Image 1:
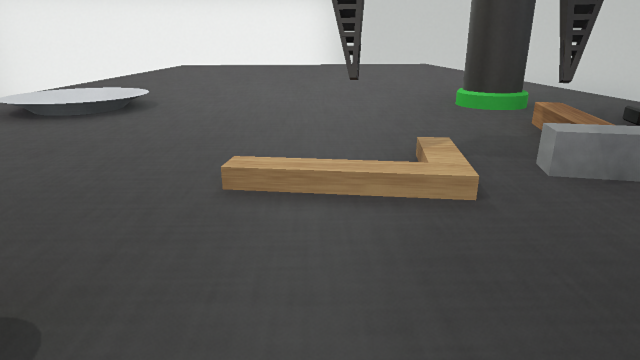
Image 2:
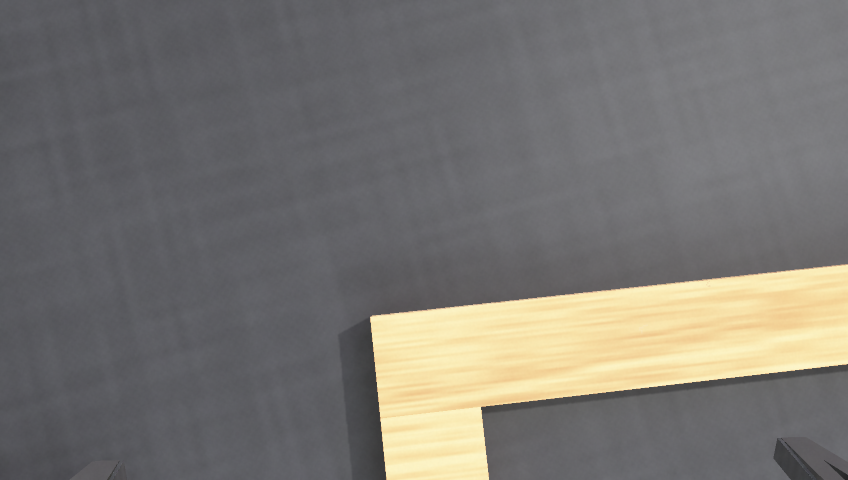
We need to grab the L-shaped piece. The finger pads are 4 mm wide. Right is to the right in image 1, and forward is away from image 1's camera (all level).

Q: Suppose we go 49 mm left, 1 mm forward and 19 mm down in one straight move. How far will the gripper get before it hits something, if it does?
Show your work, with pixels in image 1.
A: Path of the gripper's tip: [454, 80] to [364, 114]
Height above the table: 62 mm to 42 mm
Nothing is in the way.
Answer: All the way
